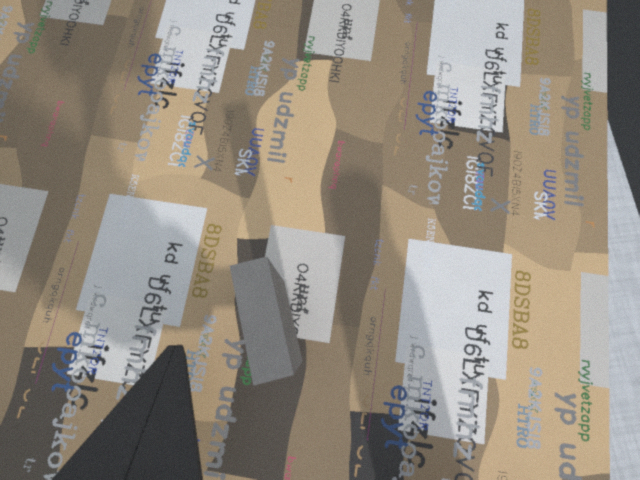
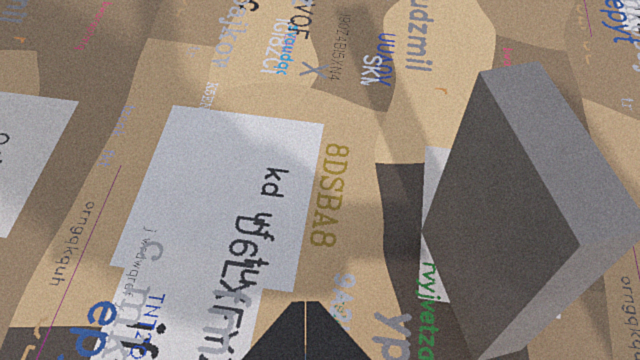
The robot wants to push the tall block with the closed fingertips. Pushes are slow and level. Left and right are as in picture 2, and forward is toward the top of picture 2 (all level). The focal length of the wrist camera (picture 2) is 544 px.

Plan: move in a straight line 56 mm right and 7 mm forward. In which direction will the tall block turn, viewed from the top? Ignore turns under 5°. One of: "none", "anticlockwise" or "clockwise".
anticlockwise

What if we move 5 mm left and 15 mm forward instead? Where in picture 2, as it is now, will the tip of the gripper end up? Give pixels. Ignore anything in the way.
(290, 261)
